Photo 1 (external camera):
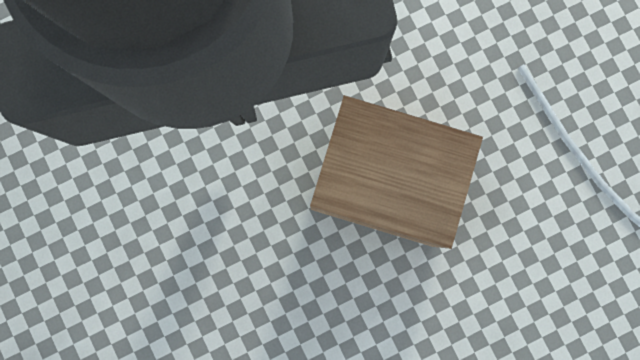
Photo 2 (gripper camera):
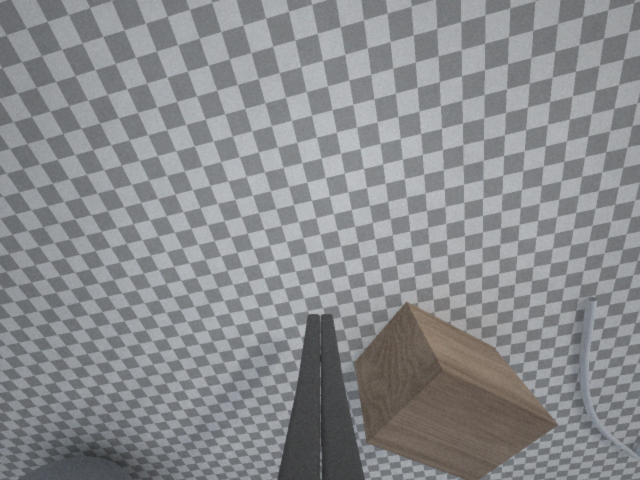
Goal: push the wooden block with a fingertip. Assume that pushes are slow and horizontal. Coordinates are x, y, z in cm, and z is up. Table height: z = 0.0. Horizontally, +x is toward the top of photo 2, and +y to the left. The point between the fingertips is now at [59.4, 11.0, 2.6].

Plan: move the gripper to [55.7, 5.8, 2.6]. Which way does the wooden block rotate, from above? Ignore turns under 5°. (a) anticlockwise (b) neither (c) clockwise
b

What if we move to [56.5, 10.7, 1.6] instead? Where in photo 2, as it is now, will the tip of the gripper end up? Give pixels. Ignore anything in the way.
[325, 350]

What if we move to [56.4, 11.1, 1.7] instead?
[317, 353]

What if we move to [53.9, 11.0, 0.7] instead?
[320, 370]

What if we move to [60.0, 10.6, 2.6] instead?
[328, 311]
